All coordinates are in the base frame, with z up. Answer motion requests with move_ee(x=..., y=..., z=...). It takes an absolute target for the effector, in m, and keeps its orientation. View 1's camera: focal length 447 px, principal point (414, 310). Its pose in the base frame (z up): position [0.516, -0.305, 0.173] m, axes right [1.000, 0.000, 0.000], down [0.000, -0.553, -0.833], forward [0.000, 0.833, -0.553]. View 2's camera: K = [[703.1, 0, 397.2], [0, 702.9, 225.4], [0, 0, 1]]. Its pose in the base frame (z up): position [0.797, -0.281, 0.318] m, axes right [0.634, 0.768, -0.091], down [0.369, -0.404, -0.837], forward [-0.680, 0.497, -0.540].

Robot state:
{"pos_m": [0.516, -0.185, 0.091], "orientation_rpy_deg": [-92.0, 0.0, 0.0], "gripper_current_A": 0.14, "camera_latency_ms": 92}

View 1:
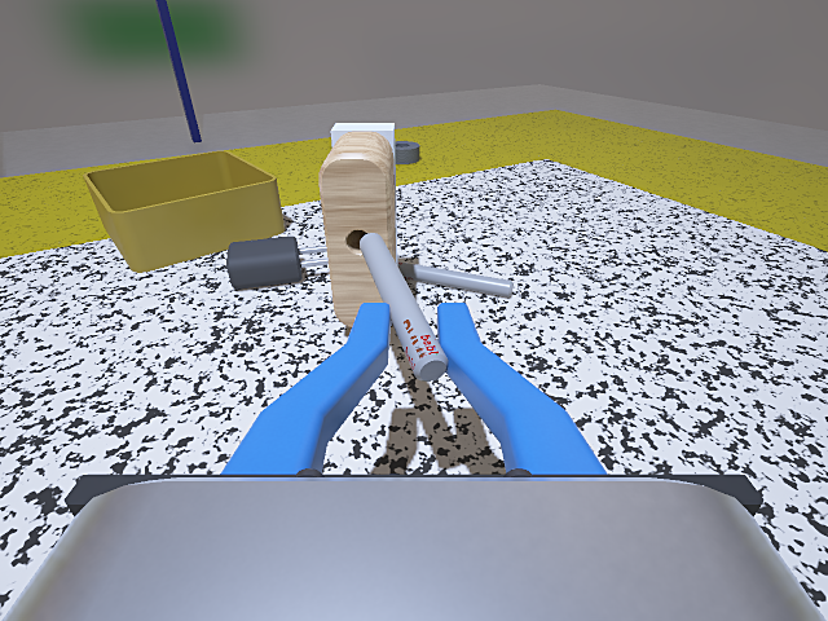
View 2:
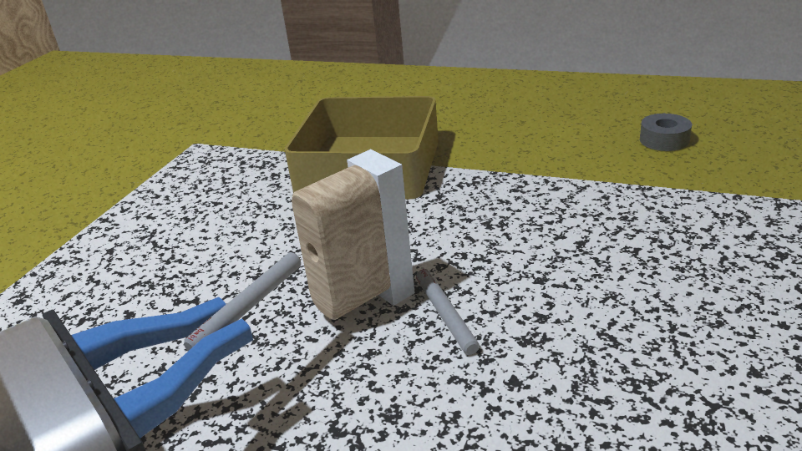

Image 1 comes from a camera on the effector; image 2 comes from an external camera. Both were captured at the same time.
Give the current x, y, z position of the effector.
[0.516, -0.185, 0.091]

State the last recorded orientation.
[-92.0, 0.0, 0.0]
